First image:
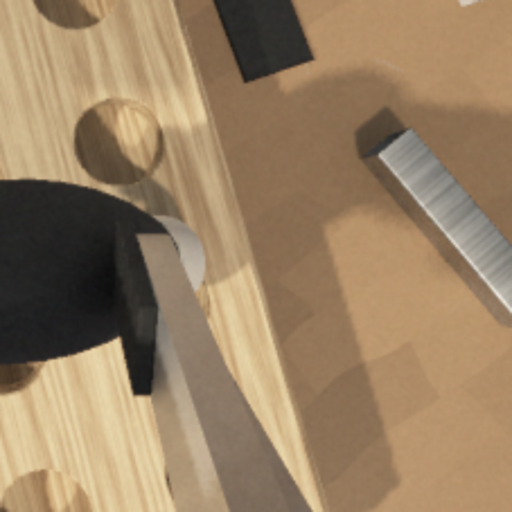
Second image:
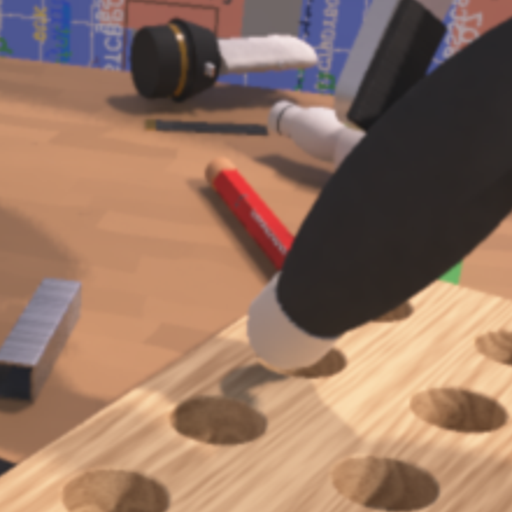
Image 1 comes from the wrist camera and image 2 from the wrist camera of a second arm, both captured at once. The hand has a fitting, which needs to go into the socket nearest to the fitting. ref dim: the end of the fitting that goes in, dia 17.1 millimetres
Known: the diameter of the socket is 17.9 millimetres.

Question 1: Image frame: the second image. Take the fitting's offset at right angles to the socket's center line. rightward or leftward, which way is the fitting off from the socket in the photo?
leftward
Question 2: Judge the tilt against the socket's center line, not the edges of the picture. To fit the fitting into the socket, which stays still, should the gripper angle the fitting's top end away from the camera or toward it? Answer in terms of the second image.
Angle the top end 24 degrees away from the camera.
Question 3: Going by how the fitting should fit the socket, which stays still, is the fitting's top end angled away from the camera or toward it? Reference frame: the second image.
The top end is angled 24 degrees toward the camera.
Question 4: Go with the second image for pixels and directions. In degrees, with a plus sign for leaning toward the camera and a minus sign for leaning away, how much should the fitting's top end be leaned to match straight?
-24°
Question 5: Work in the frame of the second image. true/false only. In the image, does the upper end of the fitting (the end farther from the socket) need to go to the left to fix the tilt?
true
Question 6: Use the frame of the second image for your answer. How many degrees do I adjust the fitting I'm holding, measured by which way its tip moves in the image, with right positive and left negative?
26°
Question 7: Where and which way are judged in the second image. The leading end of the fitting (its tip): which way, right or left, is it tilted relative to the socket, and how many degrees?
Left, 26°
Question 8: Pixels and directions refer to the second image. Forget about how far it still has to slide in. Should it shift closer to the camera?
No
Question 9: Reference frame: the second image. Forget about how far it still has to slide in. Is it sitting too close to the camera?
Yes
